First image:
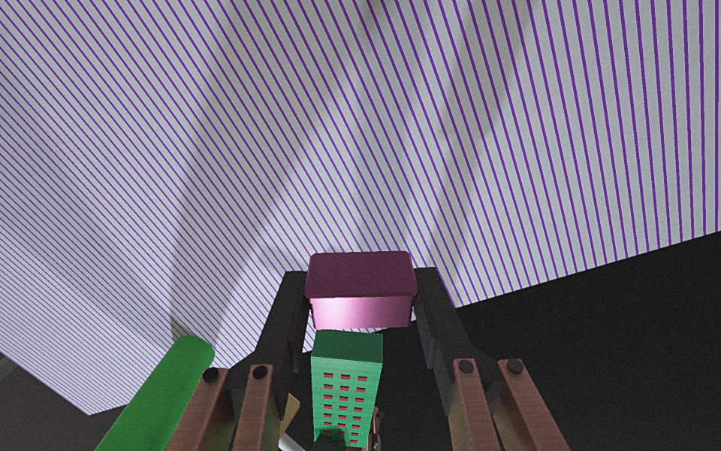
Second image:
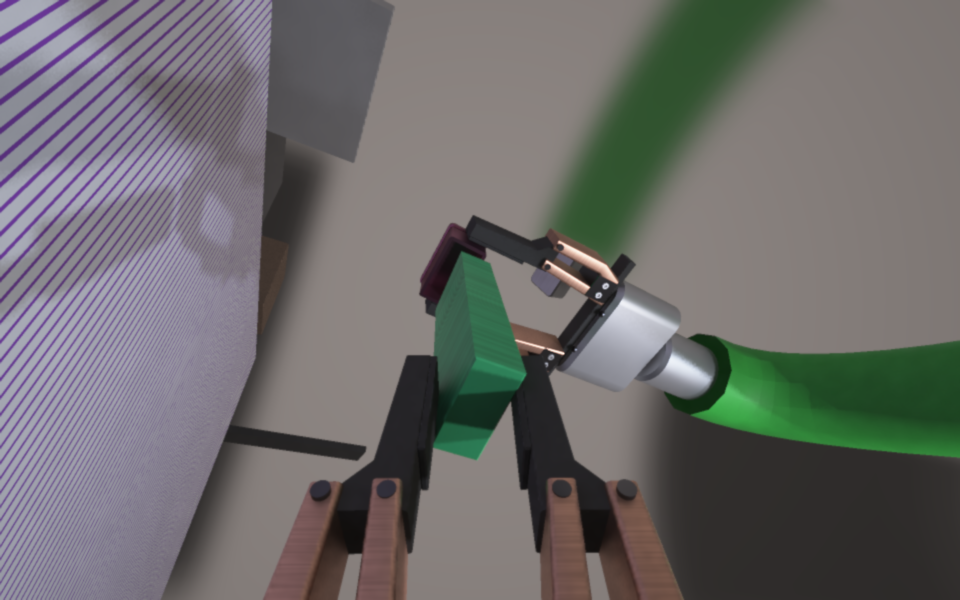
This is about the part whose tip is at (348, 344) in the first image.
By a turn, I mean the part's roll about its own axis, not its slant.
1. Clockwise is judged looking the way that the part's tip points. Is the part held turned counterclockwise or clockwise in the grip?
clockwise

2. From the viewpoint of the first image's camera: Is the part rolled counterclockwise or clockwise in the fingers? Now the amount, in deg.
counterclockwise, 24 degrees

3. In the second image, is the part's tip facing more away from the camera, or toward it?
away

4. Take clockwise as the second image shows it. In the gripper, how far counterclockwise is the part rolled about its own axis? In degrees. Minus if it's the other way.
-24

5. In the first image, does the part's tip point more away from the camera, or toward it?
toward
